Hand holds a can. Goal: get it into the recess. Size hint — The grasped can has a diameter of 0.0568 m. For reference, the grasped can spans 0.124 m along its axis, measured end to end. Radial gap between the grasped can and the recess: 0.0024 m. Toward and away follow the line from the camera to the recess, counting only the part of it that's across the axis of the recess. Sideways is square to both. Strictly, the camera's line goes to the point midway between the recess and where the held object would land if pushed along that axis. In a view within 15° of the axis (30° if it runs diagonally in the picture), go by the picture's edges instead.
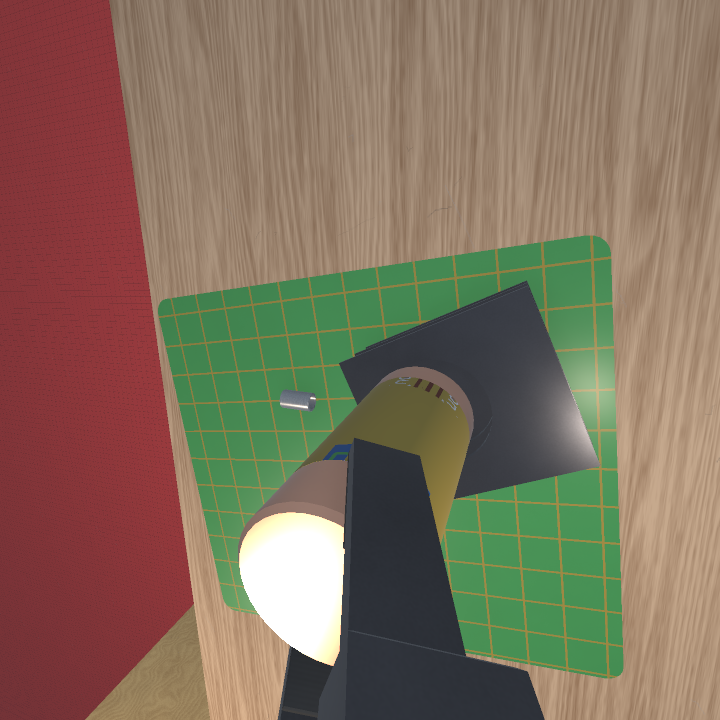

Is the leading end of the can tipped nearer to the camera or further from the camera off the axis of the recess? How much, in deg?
nearer, 4°
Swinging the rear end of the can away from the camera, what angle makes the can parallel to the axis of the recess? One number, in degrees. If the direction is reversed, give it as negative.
-4
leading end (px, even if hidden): (420, 415)
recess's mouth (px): (434, 413)
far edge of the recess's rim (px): (409, 455)
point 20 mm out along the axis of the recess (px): (427, 426)
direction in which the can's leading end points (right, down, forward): [0.36, -0.29, 0.89]
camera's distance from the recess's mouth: 24.5 cm
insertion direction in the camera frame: [0.34, -0.22, 0.91]
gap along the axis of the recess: 0.0103 m
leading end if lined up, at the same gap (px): (431, 420)
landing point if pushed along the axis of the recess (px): (424, 409)
